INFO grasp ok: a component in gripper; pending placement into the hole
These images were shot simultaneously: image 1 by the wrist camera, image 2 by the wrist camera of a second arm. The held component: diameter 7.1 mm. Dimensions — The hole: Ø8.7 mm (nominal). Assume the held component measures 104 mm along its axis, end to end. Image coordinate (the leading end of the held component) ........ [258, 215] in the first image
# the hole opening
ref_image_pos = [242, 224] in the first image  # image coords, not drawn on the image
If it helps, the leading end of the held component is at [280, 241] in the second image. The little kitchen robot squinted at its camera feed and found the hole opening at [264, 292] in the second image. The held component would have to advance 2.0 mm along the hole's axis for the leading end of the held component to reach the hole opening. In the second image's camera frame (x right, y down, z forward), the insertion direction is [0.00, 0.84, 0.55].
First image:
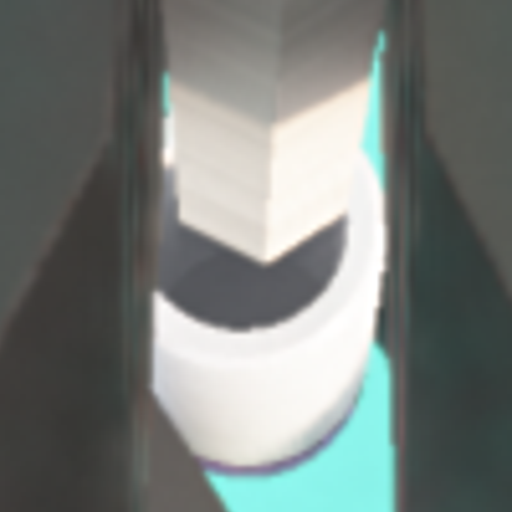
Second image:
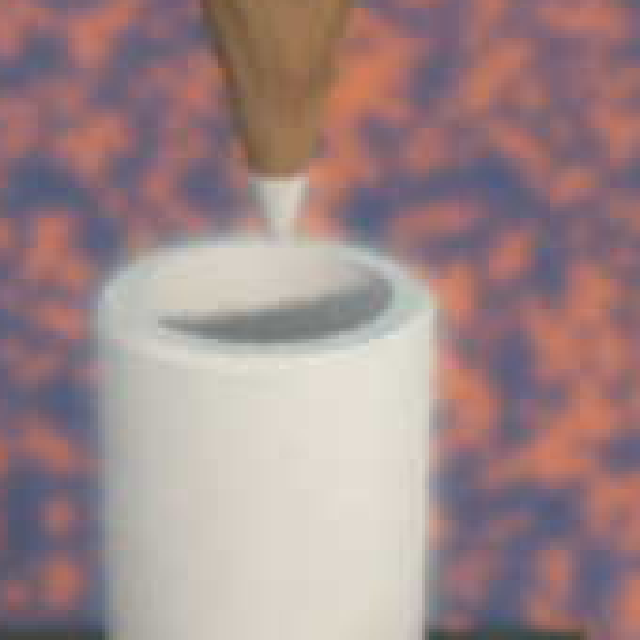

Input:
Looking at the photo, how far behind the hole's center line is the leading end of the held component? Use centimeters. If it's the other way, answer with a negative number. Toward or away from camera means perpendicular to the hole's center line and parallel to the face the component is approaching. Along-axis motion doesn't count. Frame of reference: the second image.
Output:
-0.04
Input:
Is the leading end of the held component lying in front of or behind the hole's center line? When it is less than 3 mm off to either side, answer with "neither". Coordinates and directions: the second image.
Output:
neither
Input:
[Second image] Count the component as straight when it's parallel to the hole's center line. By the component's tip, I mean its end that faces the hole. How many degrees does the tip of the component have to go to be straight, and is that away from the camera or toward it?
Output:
3°, toward the camera
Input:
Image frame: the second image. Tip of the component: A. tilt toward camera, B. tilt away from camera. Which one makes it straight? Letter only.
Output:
A
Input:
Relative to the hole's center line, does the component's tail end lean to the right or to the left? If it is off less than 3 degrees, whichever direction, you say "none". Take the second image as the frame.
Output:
none
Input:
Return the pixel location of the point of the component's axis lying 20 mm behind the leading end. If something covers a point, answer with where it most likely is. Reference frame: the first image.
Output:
[262, 114]
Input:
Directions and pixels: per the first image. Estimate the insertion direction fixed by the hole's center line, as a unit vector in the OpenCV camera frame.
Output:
[-0.03, 0.34, 0.94]
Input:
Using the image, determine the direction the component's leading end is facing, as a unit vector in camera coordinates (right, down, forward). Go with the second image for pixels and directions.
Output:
[0.01, 0.81, 0.58]
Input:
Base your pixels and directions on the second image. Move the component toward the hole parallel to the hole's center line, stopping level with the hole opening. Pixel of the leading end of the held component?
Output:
[280, 296]
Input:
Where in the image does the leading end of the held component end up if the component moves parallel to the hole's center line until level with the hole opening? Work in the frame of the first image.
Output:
[258, 226]
